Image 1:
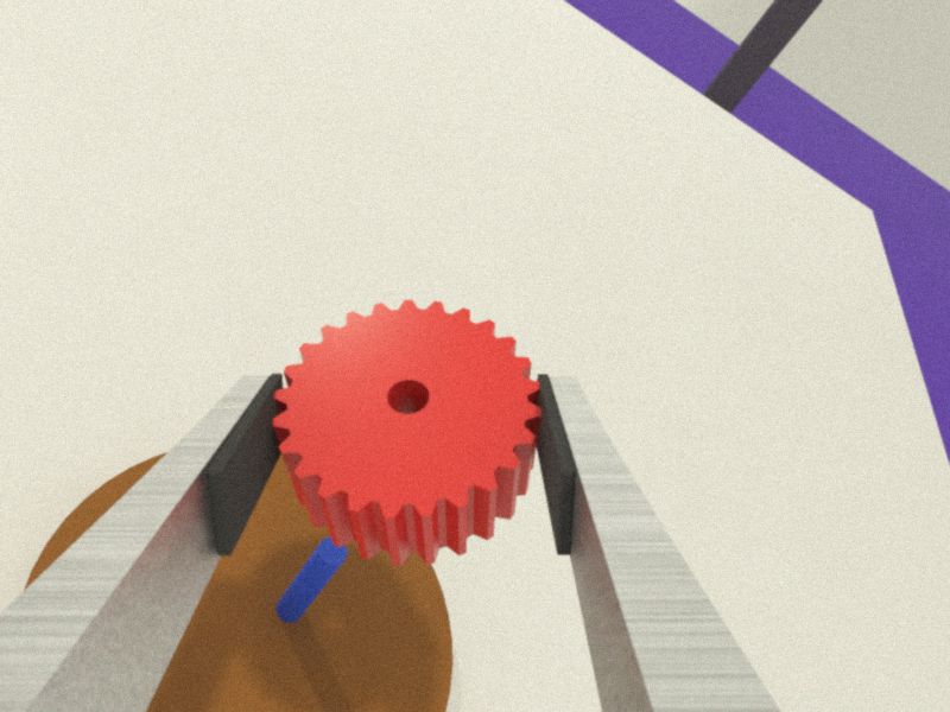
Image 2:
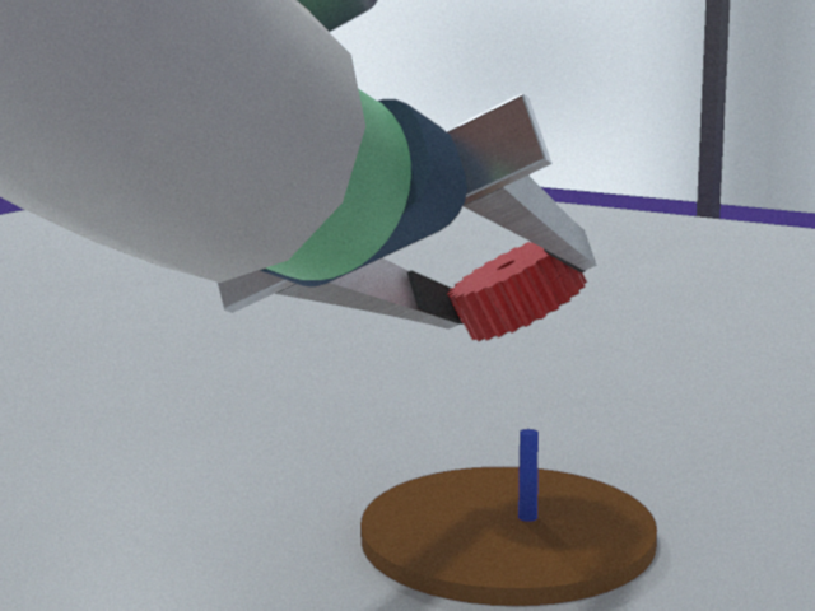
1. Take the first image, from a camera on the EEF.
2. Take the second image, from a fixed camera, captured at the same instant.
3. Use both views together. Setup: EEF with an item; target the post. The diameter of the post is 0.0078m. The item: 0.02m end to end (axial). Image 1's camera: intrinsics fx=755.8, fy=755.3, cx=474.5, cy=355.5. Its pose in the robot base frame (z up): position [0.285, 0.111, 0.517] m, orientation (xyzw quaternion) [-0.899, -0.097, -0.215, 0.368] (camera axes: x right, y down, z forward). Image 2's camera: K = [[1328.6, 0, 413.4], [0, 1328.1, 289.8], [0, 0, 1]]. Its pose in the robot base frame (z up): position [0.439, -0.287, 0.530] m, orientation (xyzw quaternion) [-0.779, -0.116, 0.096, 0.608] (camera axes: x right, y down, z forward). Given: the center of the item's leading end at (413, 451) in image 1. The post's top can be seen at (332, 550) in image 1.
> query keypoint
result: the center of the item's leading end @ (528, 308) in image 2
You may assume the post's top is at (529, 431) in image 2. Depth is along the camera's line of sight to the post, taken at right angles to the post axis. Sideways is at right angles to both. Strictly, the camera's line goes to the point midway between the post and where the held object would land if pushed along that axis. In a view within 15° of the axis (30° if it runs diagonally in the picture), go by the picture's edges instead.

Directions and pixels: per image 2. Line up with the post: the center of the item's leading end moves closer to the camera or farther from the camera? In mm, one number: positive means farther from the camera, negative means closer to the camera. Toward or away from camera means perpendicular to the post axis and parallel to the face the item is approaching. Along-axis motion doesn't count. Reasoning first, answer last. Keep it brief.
Image 2: lower end at (528, 308), post at (529, 431)
Image 1: lower end at (413, 451), post at (332, 550)
Let g be the gap along the axis, d the offset away from image 2's camera, and s the offset to the right in image 2
s ≈ -0.9 mm
In image 2 it looks 48.3 mm out along the axis: 0.94 g + 0.34 d = 48.3
In image 1 it looks 1.1 mm across the axis (right is positive): -0.6 d + 0.8 s = 1.1
Solving: g = 52.5 mm, d = -3.0 mm
=> 3.0
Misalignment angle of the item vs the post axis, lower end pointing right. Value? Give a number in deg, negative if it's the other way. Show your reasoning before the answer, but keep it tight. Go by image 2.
Lower end at (528, 308)
10 mm back along its center line: (517, 286)
If it were straight, that would be at (528, 284)
The difference has a component of 11.6 px left
At about 2.55 px/mm, that's 11.6 / 2.55 = 4.5 mm
Its top leans asin(4.5 / 10) = 27° that way, so its lower end points right
=> 27
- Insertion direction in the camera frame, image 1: [-0.46, 0.62, 0.64]
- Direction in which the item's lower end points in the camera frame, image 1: [-0.01, 0.63, 0.78]
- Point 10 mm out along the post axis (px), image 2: (529, 408)
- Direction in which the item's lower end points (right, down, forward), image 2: [0.46, 0.87, 0.18]
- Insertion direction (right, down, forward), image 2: [0.01, 0.97, 0.24]
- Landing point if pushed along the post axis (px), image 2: (526, 434)
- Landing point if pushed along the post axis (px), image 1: (330, 561)
